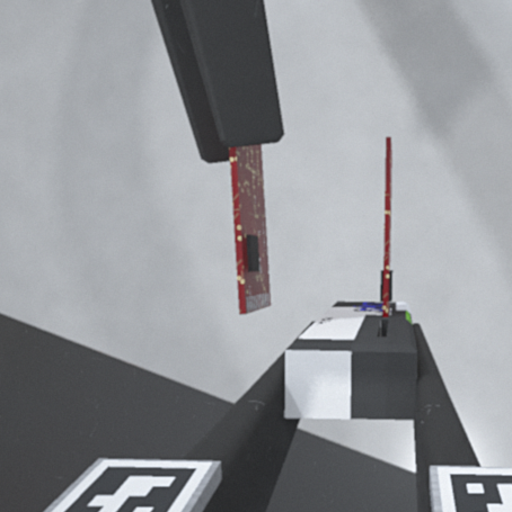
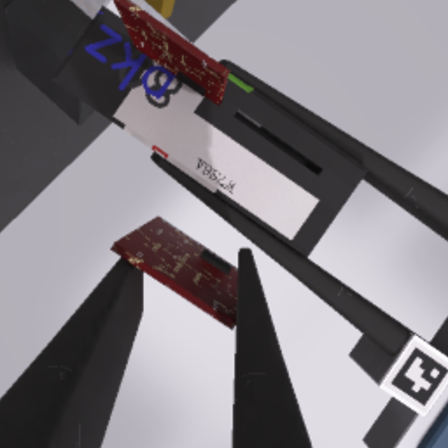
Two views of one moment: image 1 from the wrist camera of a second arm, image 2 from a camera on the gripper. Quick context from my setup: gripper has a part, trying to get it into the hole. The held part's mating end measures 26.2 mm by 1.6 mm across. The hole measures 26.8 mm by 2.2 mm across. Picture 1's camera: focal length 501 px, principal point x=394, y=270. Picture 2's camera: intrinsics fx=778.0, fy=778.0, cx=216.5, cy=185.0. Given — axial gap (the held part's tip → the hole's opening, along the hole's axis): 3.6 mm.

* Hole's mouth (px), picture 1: x=383, y=327
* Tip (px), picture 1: x=256, y=310
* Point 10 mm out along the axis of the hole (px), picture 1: x=384, y=288
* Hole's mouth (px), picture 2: x=278, y=142
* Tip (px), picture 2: x=199, y=246
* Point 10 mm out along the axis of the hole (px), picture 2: x=282, y=140
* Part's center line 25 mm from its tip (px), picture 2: x=190, y=260
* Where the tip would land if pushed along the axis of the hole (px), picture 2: x=199, y=245
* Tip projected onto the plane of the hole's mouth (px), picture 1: x=256, y=323

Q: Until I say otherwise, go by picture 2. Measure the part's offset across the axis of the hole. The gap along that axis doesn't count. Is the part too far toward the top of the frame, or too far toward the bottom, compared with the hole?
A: Too far toward the bottom

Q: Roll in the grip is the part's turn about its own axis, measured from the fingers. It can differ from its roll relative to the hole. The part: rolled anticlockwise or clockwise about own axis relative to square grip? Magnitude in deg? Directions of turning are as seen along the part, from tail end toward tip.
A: 31.6° clockwise

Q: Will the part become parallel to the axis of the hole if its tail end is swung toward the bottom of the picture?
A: No

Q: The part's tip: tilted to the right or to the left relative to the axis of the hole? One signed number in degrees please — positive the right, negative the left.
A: 4.6

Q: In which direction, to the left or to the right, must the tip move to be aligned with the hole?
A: Right

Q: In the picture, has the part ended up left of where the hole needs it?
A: Yes

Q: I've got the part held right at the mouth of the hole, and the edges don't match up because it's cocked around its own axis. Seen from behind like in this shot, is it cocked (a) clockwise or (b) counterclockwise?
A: b

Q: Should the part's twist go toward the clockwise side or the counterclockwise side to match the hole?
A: clockwise

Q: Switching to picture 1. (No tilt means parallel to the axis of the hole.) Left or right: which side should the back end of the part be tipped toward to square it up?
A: Right

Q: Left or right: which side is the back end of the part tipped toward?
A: Left

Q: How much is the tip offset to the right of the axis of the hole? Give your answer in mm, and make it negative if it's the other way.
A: -33

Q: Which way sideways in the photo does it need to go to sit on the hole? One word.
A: right
